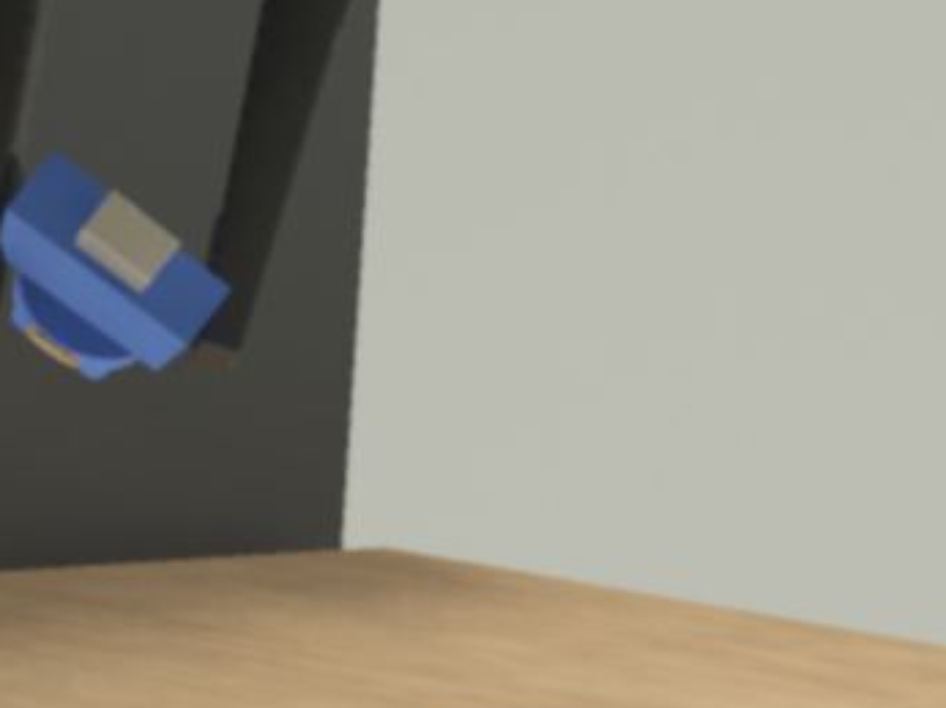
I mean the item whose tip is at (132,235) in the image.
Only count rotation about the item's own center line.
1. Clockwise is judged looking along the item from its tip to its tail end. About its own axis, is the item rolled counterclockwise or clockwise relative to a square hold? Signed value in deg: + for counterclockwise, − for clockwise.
-24

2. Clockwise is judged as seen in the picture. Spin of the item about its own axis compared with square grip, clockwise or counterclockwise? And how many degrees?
24° clockwise

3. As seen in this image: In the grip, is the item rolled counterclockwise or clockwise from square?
Clockwise
